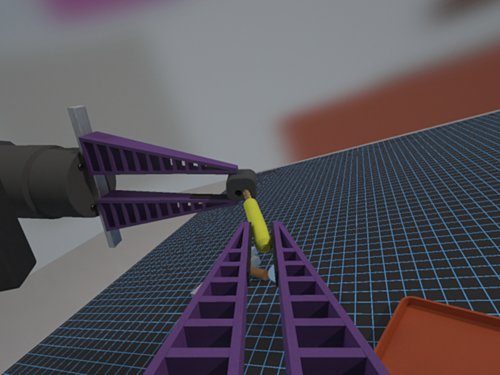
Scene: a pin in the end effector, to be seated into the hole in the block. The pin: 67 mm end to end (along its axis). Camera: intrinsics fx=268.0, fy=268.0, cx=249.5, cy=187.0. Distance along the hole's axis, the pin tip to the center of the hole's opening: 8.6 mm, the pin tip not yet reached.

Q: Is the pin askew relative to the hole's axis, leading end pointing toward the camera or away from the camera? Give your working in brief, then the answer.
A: Leading end at [245, 189]
50 mm back along its center line: [258, 227]
If it were straight, that would be at [240, 229]
The difference has a component of 3.4 px toward the camera
At about 1.68 px/mm, that's 3.4 / 1.68 = 2.0 mm
Its tail end leans asin(2.0 / 50) = 2° that way, so its leading end points away from the camera
Final answer: Away

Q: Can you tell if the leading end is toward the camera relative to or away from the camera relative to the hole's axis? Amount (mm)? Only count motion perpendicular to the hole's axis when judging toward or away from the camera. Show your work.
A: Leading end at [245, 189], hole at [238, 193]
Gap along the axis ≈ 8.6 mm
Pushed straight in, it lands at [245, 184]
Its miss has a component of 9.7 px toward the camera
Scale that way ≈ 1.28 px/mm
Offset = 9.7 / 1.28 = 7.6 mm
Final answer: Toward, 7.6 mm

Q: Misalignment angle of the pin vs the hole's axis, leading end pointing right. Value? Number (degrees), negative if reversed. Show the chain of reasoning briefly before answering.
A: Leading end at [245, 189]
50 mm back along its center line: [258, 227]
If it were straight, that would be at [240, 229]
The difference has a component of 17.3 px right
At about 1.97 px/mm, that's 17.3 / 1.97 = 8.8 mm
Its tail end leans asin(8.8 / 50) = 10° that way, so its leading end points left
Final answer: -10

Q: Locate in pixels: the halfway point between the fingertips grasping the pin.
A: [261, 227]

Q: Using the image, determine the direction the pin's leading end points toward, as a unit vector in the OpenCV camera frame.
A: [-0.15, -0.38, 0.91]

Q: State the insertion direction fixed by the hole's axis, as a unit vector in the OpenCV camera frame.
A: [0.03, -0.40, 0.91]

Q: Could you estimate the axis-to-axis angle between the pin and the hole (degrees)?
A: 10°

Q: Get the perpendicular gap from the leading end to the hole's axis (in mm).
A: 8.7 mm
